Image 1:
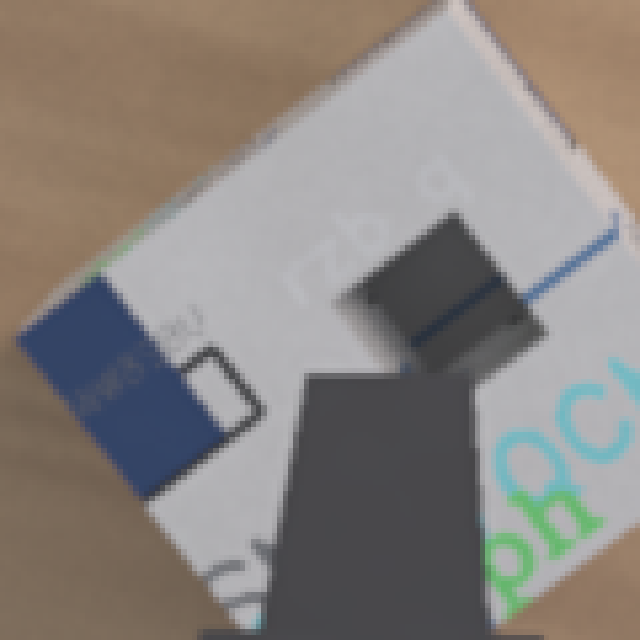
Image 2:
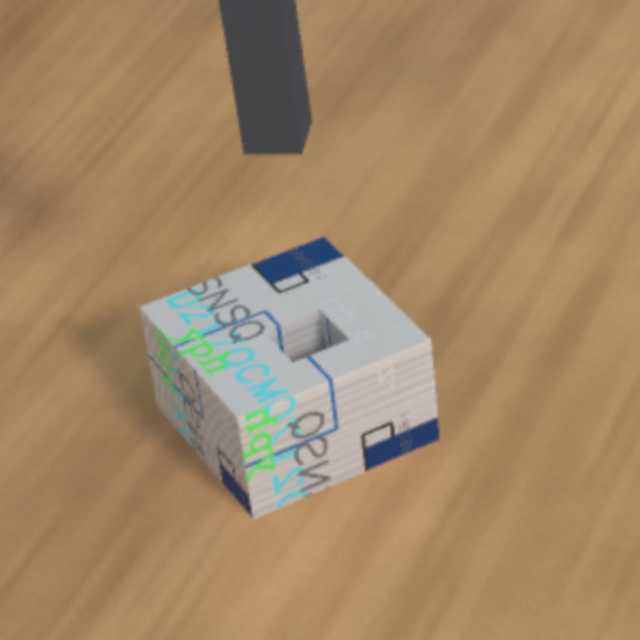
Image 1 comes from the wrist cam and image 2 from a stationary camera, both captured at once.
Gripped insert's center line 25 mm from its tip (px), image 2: [259, 12]

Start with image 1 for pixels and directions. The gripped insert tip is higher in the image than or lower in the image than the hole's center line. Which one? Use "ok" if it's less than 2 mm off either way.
ok

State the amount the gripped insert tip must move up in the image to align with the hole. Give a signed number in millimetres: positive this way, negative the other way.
0.8
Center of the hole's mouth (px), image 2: [306, 335]
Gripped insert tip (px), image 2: [278, 137]
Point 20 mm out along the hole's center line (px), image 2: [294, 245]
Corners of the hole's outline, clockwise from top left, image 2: [262, 331], [319, 309], [349, 339], [292, 362]
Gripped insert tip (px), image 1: [388, 455]
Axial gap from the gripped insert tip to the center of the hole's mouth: 41.4 mm
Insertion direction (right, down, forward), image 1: [0.03, -0.14, 0.99]
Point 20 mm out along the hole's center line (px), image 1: [430, 372]
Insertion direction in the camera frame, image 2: [0.06, 0.79, 0.61]
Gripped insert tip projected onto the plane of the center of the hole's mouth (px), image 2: [303, 329]

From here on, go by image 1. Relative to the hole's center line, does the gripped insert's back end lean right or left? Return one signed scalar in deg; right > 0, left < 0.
2

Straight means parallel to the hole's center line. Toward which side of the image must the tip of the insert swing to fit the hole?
Right
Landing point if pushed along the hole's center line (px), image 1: [416, 329]
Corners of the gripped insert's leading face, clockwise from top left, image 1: [305, 372], [473, 374], [471, 537], [304, 536]
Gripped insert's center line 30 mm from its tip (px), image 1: [381, 591]
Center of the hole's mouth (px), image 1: [439, 318]

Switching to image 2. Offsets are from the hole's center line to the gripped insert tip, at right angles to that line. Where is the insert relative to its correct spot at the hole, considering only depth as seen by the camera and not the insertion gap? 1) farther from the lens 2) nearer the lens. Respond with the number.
1

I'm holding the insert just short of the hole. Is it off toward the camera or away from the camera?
It's off away from the camera.
